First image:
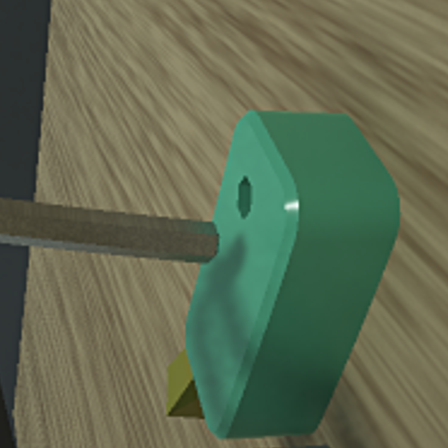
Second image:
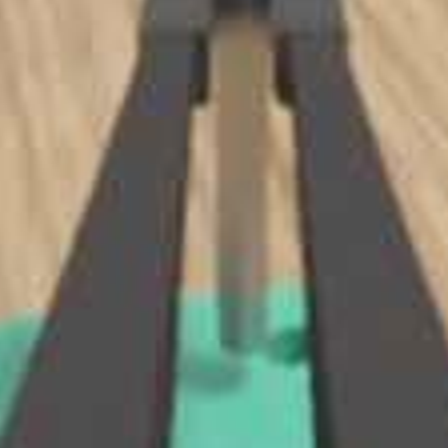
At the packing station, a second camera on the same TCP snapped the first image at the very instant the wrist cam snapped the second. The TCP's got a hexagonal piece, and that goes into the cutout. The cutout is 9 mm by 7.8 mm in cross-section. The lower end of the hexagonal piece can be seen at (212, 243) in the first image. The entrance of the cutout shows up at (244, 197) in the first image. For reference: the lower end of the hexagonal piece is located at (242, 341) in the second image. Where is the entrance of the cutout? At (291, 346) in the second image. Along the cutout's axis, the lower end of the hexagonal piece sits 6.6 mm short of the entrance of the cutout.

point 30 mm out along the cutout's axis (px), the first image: (94, 194)
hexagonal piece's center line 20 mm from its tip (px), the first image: (114, 233)
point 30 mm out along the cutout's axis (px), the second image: (270, 163)
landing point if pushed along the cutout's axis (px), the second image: (247, 381)
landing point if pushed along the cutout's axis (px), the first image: (244, 243)
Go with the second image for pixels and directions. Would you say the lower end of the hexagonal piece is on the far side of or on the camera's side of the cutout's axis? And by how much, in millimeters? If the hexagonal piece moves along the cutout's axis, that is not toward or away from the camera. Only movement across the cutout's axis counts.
6 mm to the camera's side
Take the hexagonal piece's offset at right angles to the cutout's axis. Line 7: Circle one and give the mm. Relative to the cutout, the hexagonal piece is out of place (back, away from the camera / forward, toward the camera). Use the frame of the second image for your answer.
Forward, toward the camera, 6 mm
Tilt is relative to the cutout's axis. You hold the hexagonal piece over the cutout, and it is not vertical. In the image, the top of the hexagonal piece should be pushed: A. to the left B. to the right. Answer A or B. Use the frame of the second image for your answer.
A
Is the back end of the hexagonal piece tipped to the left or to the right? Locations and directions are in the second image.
right
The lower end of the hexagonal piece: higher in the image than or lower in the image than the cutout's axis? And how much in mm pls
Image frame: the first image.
9 mm lower
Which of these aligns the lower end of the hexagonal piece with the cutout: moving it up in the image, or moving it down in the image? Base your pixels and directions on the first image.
up
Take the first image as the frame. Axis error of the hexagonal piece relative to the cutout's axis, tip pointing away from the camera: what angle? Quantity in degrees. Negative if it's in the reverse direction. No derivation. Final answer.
4
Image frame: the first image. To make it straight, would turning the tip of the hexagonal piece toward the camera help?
Yes
